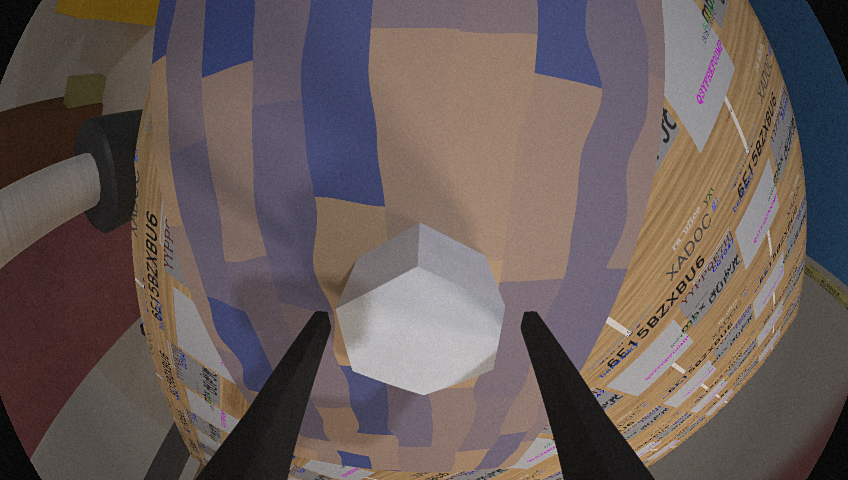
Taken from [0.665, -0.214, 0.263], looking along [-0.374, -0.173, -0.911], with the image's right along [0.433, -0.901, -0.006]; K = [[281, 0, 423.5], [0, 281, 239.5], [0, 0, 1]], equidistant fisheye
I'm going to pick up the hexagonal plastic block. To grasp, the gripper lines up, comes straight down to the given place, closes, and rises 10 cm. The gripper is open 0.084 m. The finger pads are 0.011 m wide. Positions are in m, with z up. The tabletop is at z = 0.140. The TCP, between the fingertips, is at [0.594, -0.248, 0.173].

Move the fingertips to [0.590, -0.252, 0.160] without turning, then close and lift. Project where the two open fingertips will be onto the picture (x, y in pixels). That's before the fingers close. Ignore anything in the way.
[342, 310] and [516, 310]

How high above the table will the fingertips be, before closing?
0.020 m

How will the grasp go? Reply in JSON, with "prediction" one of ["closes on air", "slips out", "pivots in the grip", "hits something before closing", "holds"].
{"prediction": "holds"}

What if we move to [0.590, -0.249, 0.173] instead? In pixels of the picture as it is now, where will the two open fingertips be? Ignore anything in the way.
[329, 325] and [519, 325]
